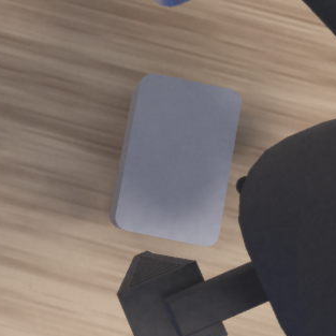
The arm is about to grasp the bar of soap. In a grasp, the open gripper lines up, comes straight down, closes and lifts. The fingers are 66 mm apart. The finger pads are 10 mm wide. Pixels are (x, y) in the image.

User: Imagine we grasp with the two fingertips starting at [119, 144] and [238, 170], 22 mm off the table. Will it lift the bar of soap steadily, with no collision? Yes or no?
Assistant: Yes
